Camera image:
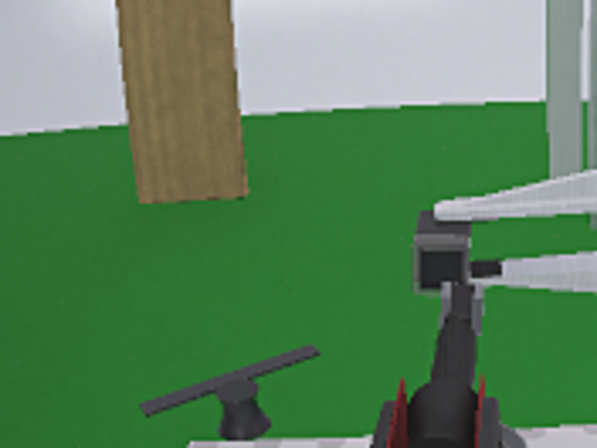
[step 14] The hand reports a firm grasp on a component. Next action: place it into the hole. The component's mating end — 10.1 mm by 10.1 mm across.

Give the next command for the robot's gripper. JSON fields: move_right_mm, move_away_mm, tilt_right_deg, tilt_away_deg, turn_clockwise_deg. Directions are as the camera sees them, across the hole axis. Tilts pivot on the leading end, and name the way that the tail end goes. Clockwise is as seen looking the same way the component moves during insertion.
{"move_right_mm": -6.4, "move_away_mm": -1.5, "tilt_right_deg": 2, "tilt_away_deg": 0, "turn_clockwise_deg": -2}
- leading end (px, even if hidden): (463, 300)
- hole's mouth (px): (440, 270)
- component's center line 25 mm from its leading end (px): (456, 351)
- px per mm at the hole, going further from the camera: 3.5
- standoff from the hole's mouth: 12.9 mm
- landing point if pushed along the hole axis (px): (464, 277)
